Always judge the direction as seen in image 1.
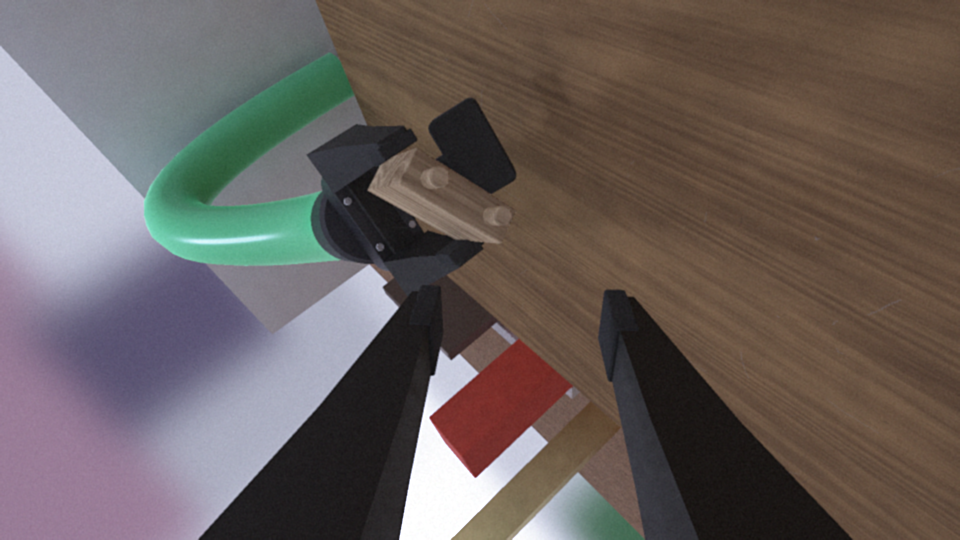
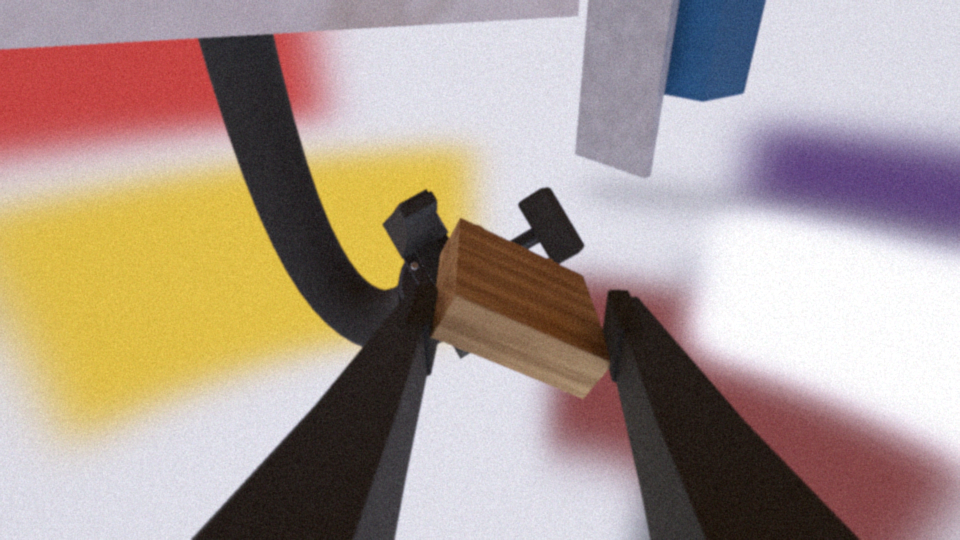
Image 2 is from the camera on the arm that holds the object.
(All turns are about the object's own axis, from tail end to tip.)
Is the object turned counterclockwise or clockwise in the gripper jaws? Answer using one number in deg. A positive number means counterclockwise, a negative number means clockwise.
28
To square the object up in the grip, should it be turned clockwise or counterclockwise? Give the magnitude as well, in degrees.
28° clockwise
